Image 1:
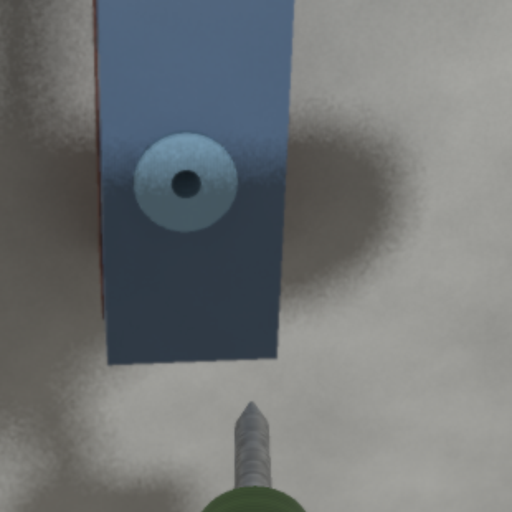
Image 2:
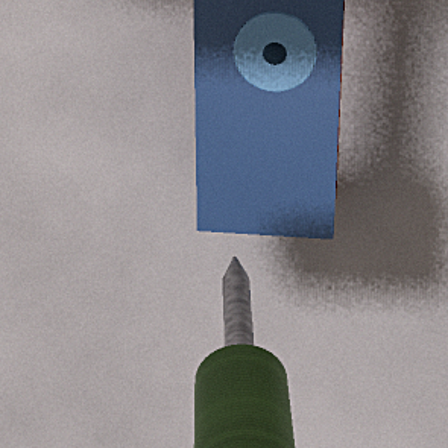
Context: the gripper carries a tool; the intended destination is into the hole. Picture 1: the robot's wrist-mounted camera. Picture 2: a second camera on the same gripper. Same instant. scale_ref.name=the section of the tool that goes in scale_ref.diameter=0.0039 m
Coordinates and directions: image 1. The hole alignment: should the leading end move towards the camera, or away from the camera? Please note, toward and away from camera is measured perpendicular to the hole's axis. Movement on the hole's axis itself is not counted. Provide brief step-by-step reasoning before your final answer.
Image 1: leading end at (251,403), hole at (186,184)
Image 2: leading end at (234,257), hole at (274,53)
Let g be the gap along the axis, d the offset away from image 1's camera, and s the offset to the right in image 1
s ≈ 0.6 mm
In image 1 it looks 26.5 mm out along the axis: 0.34 g + 0.94 d = 26.5
In image 2 it looks 30.9 mm out along the axis: 0.35 g - 0.85 d + 0.4 s = 30.9
Solving: g = 83.1 mm, d = -1.9 mm
Answer: Away

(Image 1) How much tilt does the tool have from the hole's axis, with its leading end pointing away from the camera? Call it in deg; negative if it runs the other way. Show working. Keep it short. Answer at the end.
Leading end at (251,403)
20 mm back along its center line: (253,496)
If it were straight, that would be at (279,501)
The difference has a component of 10.5 px towards the camera
At about 8.0 px/mm, that's 10.5 / 8.0 = 1.3 mm
Its rear end leans asin(1.3 / 20) = 4° that way, so its leading end points away from the camera
Answer: 4
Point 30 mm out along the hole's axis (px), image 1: (203,247)
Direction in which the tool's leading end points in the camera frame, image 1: [-0.04, -0.42, 0.91]
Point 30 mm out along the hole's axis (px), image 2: (263,106)
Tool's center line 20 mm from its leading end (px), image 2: (239,345)
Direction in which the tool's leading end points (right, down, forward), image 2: [0.00, -0.39, 0.92]
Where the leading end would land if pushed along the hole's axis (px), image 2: (274,61)
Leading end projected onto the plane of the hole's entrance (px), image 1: (186,173)
